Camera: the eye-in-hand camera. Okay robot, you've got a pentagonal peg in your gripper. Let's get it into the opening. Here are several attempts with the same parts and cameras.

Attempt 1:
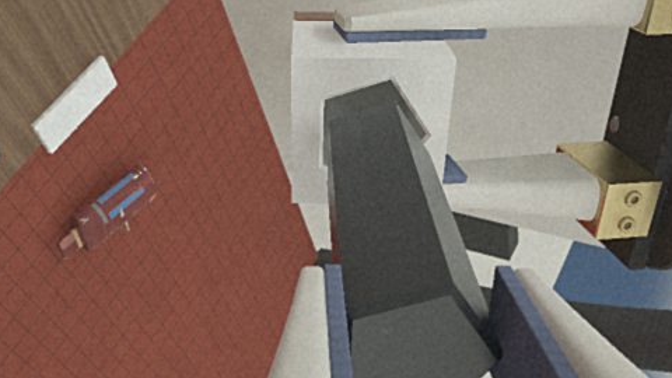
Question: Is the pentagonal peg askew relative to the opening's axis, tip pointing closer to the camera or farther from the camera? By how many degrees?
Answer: 0.0 degrees
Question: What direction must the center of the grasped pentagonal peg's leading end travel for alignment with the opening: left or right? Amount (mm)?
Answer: 0.0 mm
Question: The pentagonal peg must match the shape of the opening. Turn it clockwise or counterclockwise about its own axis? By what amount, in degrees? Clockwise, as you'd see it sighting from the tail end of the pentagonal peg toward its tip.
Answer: 0.0 degrees
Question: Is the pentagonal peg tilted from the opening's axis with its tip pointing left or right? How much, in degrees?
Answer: 0.0 degrees
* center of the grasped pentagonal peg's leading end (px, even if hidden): [373, 151]

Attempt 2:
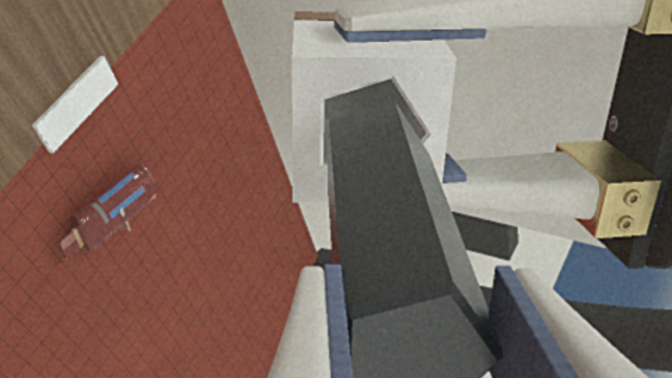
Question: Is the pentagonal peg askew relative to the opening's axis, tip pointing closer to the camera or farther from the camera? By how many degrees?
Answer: farther, 0.1 degrees
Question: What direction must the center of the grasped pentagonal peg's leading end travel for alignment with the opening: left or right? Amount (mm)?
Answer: right, 0.1 mm
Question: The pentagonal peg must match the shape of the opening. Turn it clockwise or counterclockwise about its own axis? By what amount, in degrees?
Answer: 0.0 degrees
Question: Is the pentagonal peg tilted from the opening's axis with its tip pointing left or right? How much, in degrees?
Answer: 0.0 degrees
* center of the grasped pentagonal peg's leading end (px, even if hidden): [373, 152]

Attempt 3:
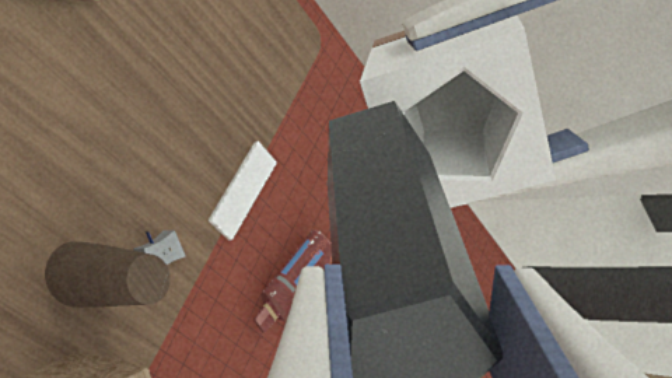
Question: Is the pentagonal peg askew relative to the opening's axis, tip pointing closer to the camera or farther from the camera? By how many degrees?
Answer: closer, 2.7 degrees
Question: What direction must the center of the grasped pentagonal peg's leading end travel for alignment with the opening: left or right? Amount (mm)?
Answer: right, 19.6 mm
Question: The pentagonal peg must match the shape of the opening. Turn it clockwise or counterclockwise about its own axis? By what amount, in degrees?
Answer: counterclockwise, 20.3 degrees
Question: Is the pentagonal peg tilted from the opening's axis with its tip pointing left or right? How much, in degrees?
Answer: left, 8.4 degrees
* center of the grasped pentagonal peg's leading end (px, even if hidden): [373, 151]

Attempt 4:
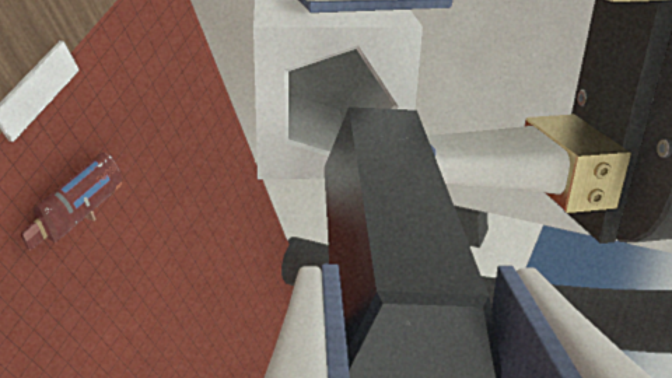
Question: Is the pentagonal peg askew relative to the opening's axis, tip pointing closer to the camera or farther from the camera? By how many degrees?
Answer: farther, 1.3 degrees
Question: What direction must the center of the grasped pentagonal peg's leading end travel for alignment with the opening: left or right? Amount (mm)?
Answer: left, 6.5 mm
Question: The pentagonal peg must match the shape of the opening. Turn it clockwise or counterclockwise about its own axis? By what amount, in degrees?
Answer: counterclockwise, 20.0 degrees
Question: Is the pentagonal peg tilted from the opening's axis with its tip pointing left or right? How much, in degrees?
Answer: right, 2.2 degrees
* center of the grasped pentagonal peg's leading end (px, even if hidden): [377, 151]
